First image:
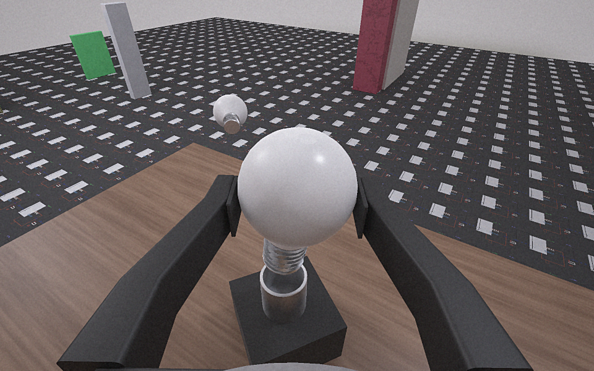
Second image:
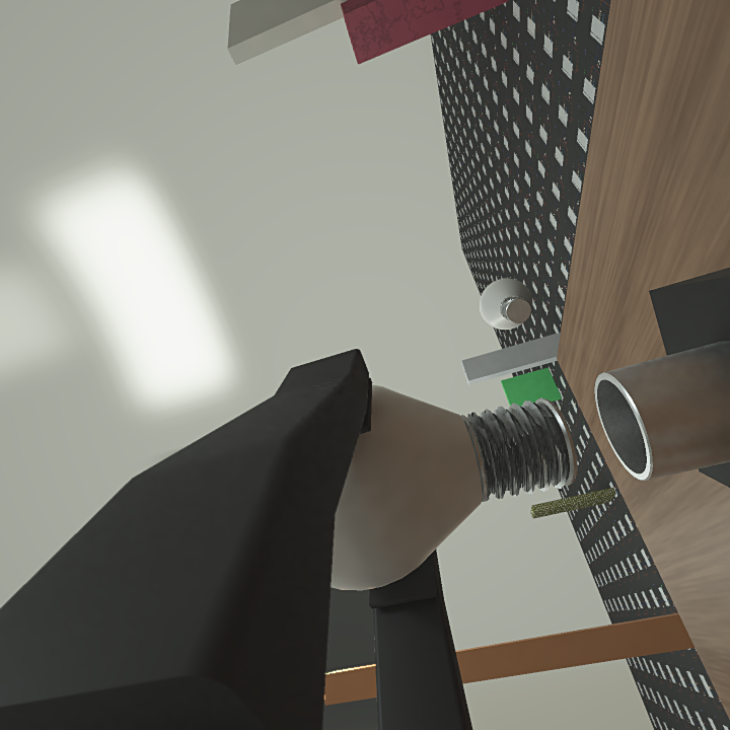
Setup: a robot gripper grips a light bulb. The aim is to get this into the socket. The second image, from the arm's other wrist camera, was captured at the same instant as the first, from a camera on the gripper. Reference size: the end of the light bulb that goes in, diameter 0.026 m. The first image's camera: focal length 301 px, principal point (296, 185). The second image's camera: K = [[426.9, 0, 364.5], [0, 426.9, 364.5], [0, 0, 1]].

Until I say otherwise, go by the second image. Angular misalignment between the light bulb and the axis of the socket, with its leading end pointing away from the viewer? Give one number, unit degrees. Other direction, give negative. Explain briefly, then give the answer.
If it were straight, the light bulb would be seen about 79° from end-on
It's seen about 70° from end-on
Its rear end leans 79 - 70 = 9° toward the viewer, so its leading end points away from the viewer
Final answer: +9

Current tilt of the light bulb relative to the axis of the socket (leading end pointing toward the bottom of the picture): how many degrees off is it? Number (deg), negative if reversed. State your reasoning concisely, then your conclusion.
Leading end at (556, 440)
50 mm back along its center line: (386, 474)
If it were straight, that would be at (390, 481)
The difference has a component of 7.7 px toward the top of the picture
At about 3.46 px/mm, that's 7.7 / 3.46 = 2.2 mm
Its rear end leans asin(2.2 / 50) = 3° that way, so its leading end points toward the bottom of the picture
Final answer: +3

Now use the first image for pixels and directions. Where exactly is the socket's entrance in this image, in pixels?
(283, 275)

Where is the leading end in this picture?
(282, 257)

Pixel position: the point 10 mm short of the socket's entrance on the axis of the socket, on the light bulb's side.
(283, 265)

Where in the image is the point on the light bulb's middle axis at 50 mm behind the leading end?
(294, 200)

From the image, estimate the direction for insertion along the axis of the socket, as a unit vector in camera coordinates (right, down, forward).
[-0.01, 0.80, 0.60]

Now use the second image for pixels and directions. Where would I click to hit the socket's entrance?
(619, 425)

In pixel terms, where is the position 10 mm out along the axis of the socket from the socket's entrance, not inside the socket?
(582, 434)

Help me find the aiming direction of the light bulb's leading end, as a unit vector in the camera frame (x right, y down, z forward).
[0.98, -0.20, -0.02]

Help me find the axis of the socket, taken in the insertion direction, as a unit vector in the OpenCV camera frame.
[0.95, -0.28, -0.17]

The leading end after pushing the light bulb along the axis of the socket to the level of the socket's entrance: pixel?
(619, 425)

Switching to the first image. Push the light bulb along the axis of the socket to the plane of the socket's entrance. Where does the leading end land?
(283, 274)
